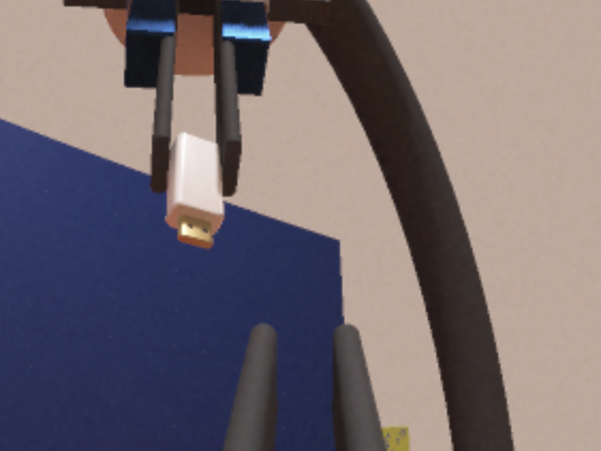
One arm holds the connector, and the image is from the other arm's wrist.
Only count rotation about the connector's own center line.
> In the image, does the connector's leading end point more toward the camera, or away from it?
toward
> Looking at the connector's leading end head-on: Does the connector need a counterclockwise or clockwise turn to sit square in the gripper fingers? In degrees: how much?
counterclockwise, 18°
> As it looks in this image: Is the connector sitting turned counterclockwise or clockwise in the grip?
clockwise
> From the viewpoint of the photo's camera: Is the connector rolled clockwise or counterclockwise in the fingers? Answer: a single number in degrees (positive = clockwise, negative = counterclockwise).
18
